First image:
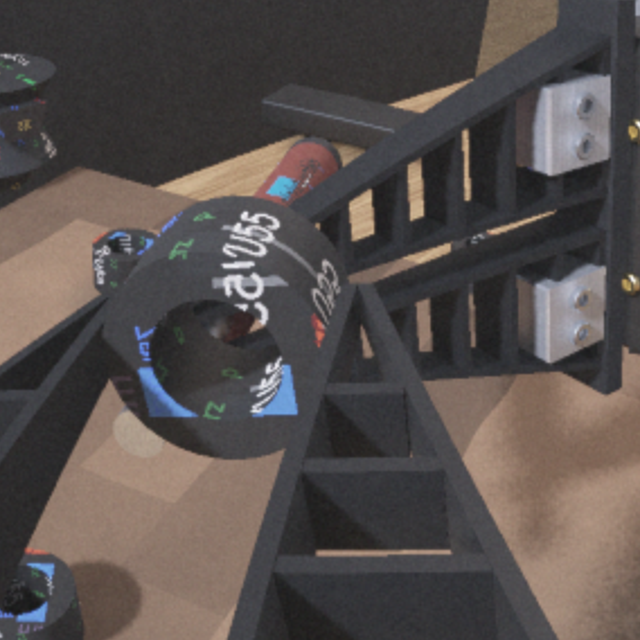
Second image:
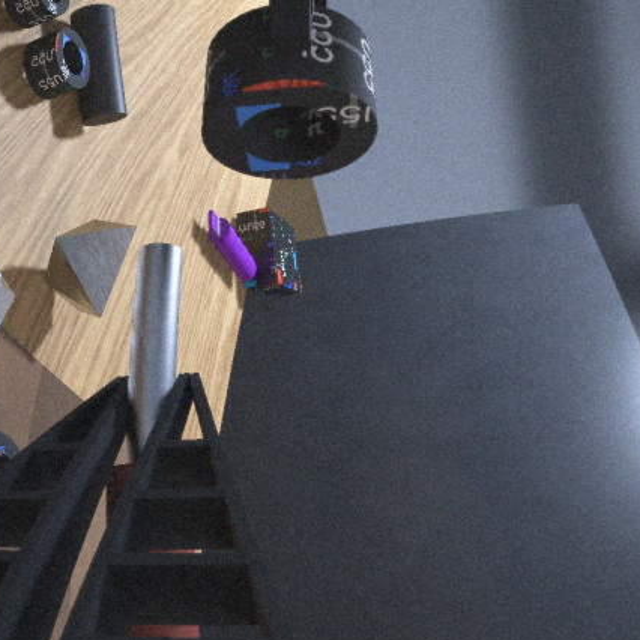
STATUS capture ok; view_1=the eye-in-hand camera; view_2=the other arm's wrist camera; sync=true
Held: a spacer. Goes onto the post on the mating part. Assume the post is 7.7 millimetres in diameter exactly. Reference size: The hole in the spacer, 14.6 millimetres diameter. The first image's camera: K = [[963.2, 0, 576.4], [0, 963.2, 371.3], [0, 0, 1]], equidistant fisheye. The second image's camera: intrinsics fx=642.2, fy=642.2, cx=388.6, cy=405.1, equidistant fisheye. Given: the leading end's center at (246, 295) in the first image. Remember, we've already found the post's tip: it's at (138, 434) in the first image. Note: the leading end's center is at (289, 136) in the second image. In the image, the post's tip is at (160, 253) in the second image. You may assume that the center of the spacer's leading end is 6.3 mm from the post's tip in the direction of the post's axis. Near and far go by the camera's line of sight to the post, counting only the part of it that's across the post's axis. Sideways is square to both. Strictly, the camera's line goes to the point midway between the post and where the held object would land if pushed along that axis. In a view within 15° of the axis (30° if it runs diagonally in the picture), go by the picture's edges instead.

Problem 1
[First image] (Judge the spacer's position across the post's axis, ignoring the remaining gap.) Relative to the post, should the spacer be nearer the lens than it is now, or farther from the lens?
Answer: Farther
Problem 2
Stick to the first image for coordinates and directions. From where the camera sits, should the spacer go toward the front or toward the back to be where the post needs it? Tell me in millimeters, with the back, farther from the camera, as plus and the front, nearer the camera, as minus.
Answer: +32.3 mm
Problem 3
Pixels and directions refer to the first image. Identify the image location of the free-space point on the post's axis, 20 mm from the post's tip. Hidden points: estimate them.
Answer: (85, 525)
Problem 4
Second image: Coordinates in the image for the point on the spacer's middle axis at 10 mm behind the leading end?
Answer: (289, 83)
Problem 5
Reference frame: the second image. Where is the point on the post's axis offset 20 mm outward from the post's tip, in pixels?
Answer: (171, 157)
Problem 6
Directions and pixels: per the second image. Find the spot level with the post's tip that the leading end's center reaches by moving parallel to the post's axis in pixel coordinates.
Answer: (288, 172)
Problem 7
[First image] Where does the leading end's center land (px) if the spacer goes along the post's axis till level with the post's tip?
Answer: (260, 272)
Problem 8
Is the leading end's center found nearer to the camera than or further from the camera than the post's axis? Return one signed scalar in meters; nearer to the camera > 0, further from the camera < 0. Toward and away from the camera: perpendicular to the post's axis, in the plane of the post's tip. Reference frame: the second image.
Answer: 0.0264
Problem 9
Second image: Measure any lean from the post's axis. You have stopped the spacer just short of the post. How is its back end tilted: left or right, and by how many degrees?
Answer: Left, 2°
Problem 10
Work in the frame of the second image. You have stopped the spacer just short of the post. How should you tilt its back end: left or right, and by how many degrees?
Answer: Right, 2°
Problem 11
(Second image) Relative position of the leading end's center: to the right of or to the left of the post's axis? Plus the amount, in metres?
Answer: Right, 0.0188 m
